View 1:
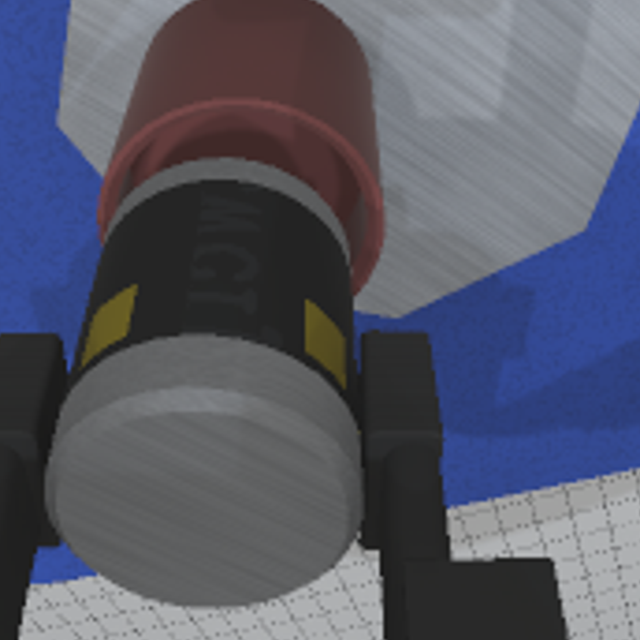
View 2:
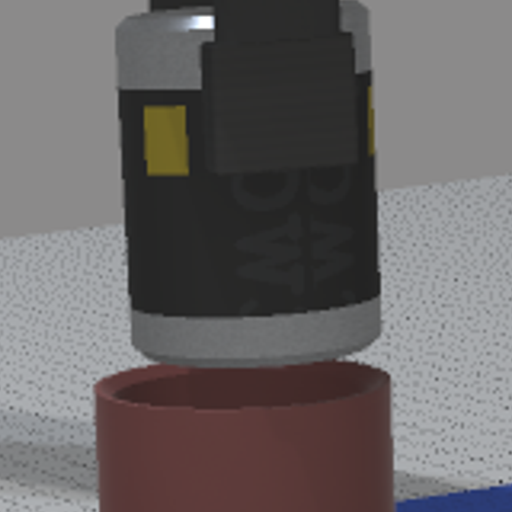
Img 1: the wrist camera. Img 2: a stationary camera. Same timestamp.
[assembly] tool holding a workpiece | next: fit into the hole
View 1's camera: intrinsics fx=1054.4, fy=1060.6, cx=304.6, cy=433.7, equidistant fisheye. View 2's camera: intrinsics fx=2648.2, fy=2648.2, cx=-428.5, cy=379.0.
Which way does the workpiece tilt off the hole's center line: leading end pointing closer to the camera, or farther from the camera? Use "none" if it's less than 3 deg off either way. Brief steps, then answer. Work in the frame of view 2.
If it were straight, the workpiece would be seen about 80° from end-on
It's seen about 80° from end-on
Its rear end leans 80 - 80 = 0°
Final answer: none
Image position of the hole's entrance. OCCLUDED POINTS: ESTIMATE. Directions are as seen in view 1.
(240,228)
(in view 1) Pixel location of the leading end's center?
(226,260)
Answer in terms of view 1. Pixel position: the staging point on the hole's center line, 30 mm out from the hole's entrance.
(229,334)
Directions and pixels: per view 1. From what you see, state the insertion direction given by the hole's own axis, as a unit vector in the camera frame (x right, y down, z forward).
[0.01, -0.70, 0.72]
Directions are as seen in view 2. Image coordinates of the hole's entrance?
(240,381)
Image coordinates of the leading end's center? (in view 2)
(255,348)
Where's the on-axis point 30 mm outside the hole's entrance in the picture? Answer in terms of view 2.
(233,215)
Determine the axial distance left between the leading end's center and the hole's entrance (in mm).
6.3
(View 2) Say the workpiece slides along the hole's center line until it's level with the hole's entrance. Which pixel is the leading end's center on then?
(256,382)
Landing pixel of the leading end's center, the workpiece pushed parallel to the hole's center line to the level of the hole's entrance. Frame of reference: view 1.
(228,240)
